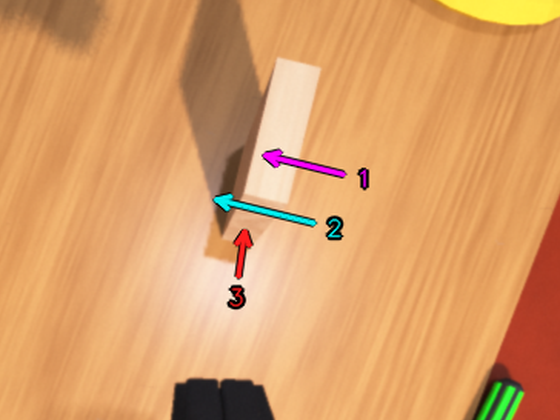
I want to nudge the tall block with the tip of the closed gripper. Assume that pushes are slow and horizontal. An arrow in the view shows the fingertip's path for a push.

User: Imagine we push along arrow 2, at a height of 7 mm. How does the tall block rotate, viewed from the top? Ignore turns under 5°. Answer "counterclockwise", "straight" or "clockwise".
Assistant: clockwise
